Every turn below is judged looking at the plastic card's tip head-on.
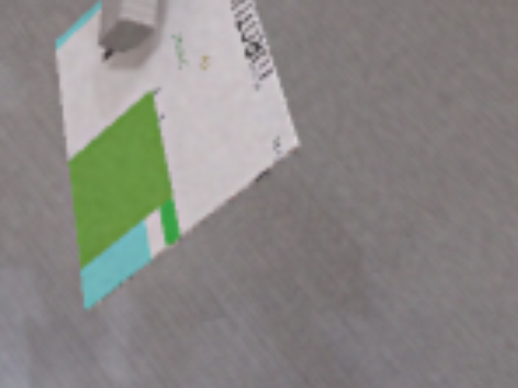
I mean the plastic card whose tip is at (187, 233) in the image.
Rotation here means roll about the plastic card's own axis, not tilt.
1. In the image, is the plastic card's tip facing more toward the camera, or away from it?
Toward
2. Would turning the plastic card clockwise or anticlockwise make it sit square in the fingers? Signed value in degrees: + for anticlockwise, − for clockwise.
24
